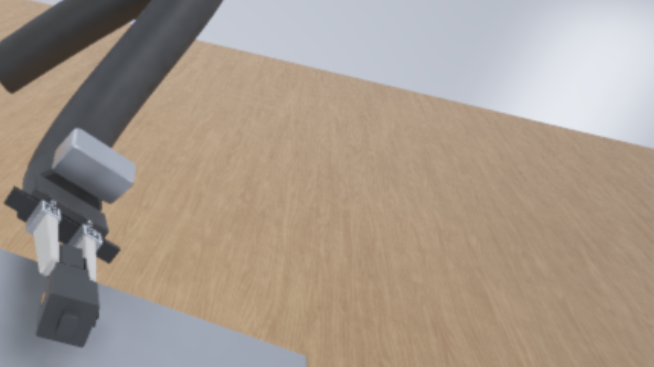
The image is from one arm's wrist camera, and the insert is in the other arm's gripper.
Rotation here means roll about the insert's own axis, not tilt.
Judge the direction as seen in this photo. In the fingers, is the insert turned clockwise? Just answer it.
no
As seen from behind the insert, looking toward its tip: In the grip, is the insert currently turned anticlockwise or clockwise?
clockwise
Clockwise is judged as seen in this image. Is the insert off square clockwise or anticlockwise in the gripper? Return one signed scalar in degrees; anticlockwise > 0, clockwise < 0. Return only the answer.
16
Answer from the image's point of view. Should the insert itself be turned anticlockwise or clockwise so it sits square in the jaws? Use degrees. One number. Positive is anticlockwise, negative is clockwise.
-16
